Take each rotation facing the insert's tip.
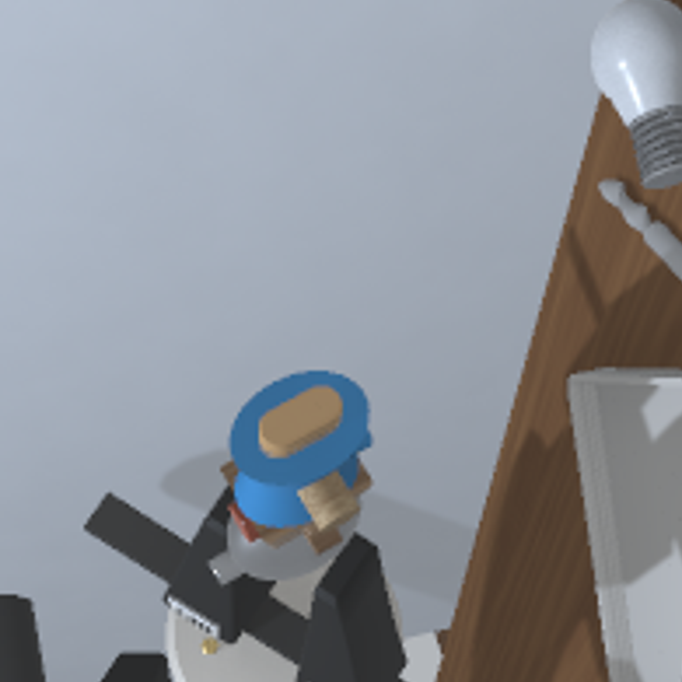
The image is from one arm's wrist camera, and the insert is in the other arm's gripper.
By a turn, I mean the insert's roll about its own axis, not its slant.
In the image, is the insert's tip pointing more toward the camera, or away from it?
toward
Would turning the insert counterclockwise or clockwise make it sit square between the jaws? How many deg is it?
26.3° counterclockwise
